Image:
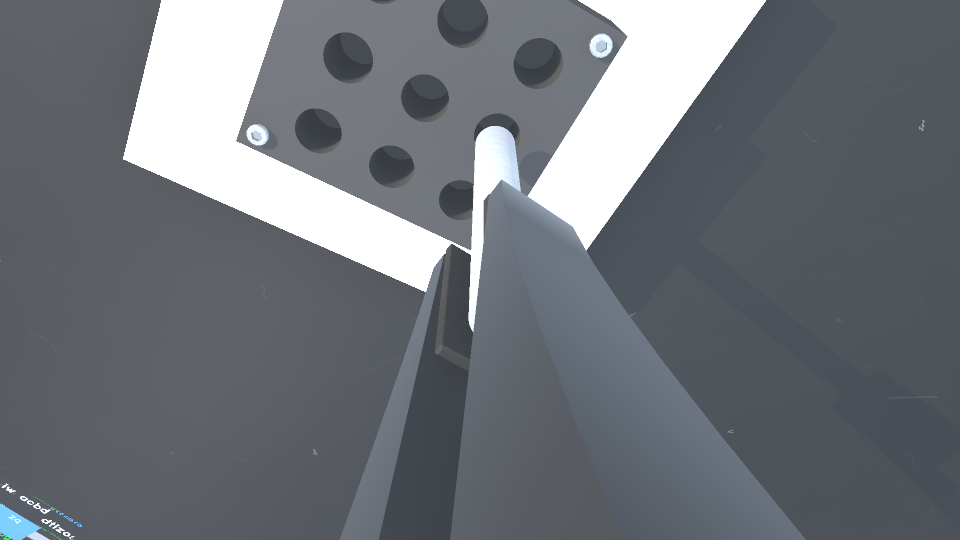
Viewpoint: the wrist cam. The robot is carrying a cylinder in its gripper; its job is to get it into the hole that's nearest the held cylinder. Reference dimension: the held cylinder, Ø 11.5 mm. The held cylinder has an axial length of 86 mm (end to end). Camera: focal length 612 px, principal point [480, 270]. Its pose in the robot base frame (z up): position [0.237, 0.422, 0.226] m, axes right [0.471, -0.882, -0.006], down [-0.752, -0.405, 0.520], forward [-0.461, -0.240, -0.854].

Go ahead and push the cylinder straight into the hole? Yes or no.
Yes. It's lined up and straight, so guide it straight in.
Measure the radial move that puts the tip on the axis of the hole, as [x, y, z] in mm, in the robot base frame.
[-0.1, -0.9, 0.0]
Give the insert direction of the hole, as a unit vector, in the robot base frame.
[0.00, 0.00, -1.00]
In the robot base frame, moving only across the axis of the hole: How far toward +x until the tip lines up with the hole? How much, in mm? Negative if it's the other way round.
0
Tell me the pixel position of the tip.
[495, 145]
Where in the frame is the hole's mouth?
[497, 136]
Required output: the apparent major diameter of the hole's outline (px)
46 px
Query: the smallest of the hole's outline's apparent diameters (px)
45 px
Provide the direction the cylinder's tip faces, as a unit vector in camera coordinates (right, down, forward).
[0.01, -0.52, 0.86]
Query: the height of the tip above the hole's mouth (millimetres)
9 mm
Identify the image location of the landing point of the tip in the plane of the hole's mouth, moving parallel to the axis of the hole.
[494, 134]
